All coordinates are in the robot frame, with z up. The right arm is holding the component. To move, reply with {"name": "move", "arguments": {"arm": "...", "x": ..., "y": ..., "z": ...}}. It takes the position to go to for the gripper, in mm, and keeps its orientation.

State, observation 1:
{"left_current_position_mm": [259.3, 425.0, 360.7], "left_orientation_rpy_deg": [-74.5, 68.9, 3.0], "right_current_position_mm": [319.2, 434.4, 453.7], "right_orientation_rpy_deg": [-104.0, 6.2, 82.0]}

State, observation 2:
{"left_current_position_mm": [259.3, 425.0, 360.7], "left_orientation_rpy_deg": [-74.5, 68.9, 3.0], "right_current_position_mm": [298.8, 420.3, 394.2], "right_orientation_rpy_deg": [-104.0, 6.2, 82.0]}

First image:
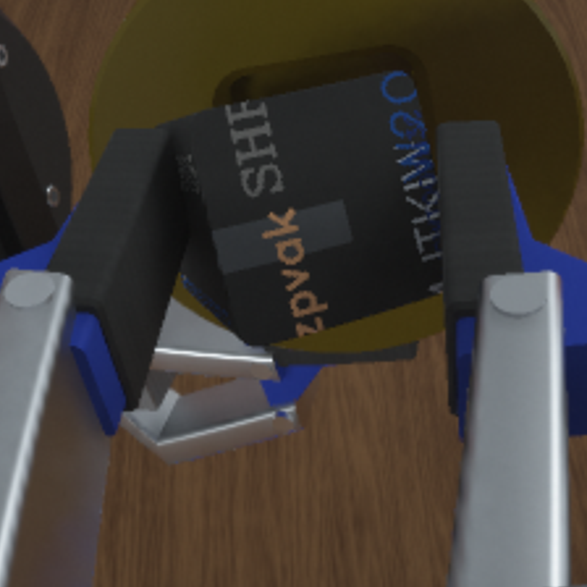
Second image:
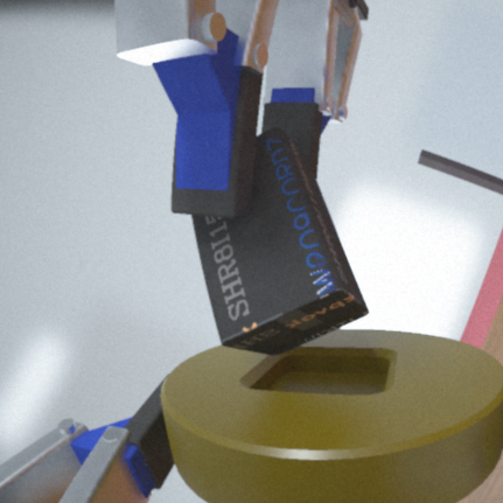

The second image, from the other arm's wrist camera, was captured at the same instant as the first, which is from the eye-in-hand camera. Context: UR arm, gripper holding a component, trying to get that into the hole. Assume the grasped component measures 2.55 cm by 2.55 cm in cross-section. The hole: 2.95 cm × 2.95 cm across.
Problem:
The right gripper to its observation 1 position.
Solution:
{"name": "move", "arguments": {"arm": "right", "x": 319.2, "y": 434.4, "z": 453.7}}
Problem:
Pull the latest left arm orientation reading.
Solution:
[-74.5, 68.9, 3.0]
